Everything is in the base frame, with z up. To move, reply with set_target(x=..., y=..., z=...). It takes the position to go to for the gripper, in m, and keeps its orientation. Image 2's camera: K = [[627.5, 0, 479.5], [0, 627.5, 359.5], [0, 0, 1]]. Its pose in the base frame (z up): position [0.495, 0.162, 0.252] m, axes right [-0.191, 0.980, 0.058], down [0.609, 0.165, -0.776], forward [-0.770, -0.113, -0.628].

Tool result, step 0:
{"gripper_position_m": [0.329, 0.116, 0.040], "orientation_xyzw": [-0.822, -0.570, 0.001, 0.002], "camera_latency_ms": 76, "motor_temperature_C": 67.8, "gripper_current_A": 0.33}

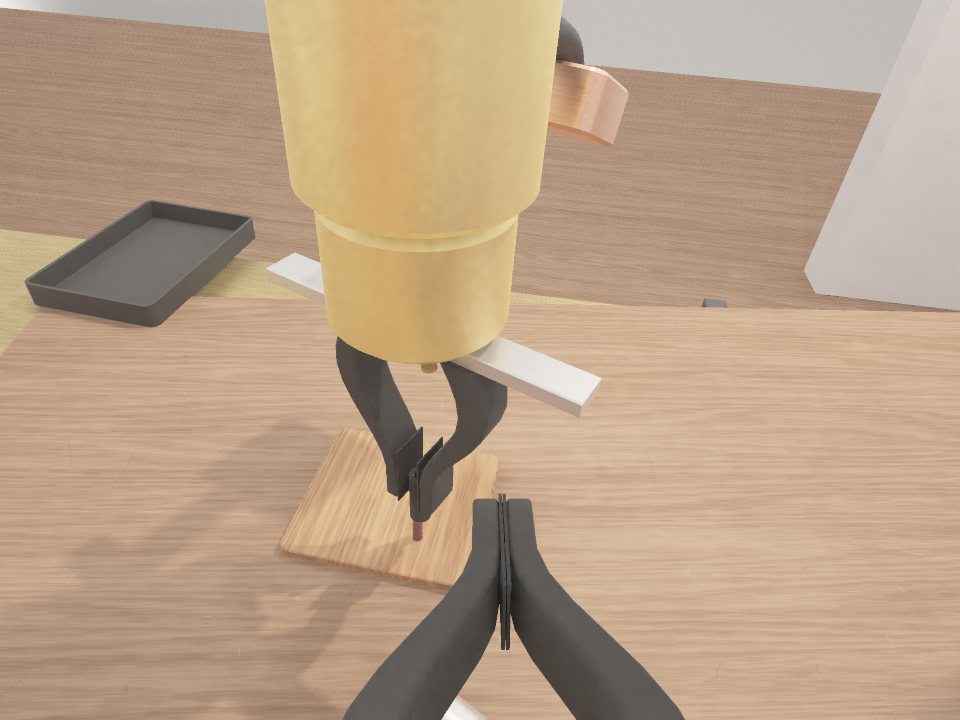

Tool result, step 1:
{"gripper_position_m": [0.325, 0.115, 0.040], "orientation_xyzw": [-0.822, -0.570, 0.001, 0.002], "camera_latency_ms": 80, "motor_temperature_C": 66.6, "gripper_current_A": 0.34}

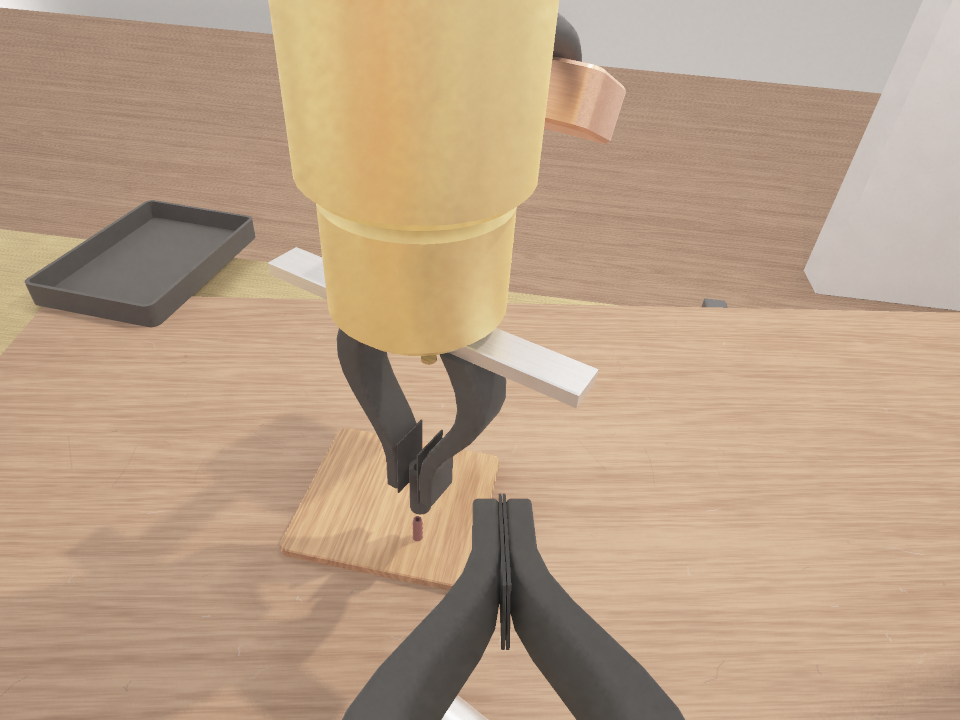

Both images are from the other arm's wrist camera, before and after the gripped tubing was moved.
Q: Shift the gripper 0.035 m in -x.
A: set_target(x=0.290, y=0.115, z=0.040)
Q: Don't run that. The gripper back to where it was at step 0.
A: set_target(x=0.329, y=0.116, z=0.040)
